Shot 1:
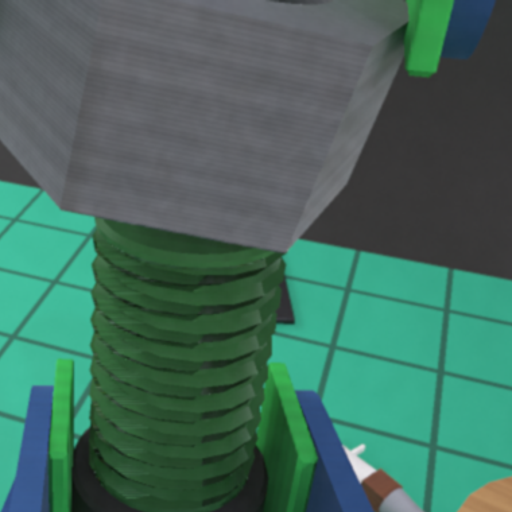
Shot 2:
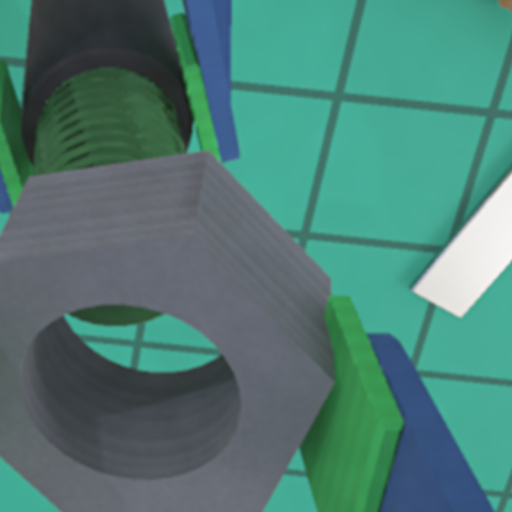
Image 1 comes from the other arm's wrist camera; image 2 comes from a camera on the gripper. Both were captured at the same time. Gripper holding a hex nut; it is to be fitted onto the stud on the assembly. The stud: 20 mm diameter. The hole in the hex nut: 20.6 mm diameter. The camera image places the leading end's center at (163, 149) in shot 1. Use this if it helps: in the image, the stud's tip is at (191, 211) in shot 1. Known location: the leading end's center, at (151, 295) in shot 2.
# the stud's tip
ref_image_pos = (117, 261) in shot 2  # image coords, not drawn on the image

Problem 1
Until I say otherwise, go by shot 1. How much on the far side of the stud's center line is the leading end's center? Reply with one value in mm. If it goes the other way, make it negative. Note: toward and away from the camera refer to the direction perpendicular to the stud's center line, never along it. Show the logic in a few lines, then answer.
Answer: Shot 1: leading end at (163, 149), stud at (191, 211)
Shot 2: leading end at (151, 295), stud at (117, 261)
Let g be the gap along the axis, d the offset away from shot 1's camera, and s the offset to the right in shot 1
s ≈ -3.2 mm
In shot 1 it looks 5.7 mm out along the axis: 0.91 g + 0.41 d + 0.01 s = 5.7
In shot 2 it looks 3.9 mm out along the axis: 0.56 g + 0.83 d + 0.05 s = 3.9
Solving: g = 5.9 mm, d = 0.9 mm
Answer: +0.9
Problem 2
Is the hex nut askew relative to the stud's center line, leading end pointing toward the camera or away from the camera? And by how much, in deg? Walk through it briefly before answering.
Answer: If it were straight, the hex nut would be seen about 70° from end-on
It's seen about 67° from end-on
Its rear end leans 70 - 67 = 3° toward the camera, so its leading end points away from the camera
Answer: Away, 3°
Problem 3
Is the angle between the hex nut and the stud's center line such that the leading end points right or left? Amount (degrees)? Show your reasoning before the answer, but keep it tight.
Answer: Leading end at (163, 149)
10 mm back along its center line: (192, 45)
If it were straight, that would be at (170, 40)
The difference has a component of 22.3 px right
At about 11.34 px/mm, that's 22.3 / 11.34 = 2.0 mm
Its rear end leans asin(2.0 / 10) = 12° that way, so its leading end points left
Answer: Left, 12°
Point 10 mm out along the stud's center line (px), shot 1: (201, 111)
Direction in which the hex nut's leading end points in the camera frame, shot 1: [-0.21, 0.78, 0.60]
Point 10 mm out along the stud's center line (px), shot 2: (121, 315)
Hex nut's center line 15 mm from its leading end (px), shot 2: (130, 383)
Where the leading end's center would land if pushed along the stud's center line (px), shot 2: (147, 264)
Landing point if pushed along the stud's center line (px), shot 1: (159, 205)
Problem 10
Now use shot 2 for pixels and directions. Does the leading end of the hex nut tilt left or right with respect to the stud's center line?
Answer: Right
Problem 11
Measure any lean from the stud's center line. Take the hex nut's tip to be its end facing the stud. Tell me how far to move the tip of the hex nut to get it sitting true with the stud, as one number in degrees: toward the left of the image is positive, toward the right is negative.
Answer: 11°
